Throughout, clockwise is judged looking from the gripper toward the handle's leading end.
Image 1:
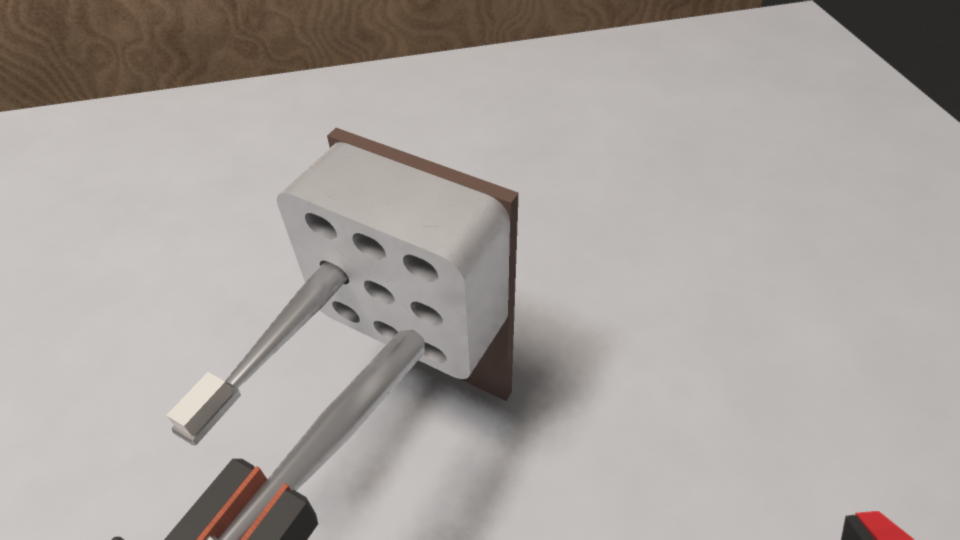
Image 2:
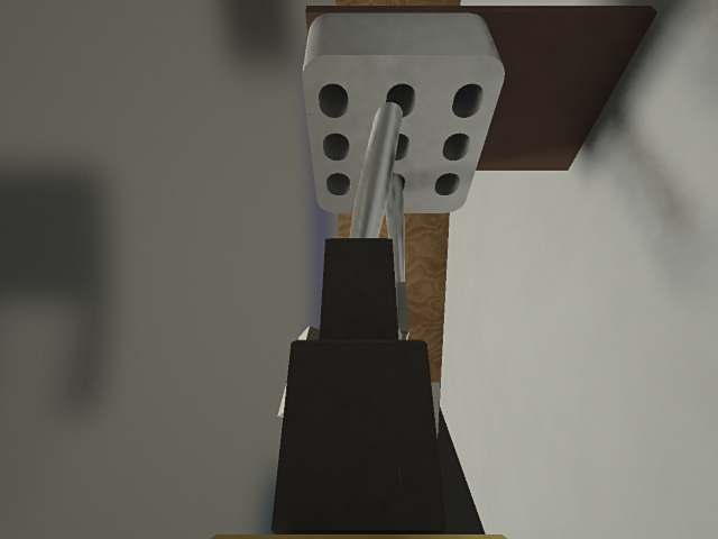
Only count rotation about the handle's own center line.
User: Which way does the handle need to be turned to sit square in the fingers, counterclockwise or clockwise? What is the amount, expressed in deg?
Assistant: 25 deg counterclockwise
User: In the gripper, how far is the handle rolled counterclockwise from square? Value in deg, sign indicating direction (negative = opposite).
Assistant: -25
